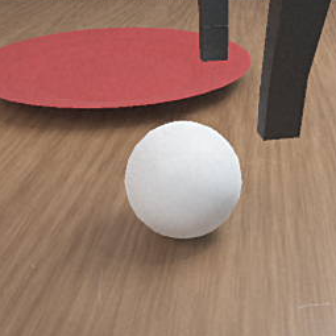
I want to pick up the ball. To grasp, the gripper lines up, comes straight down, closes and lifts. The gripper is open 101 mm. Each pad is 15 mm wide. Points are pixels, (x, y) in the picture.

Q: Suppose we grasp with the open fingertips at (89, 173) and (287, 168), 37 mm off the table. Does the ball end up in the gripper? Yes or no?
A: Yes
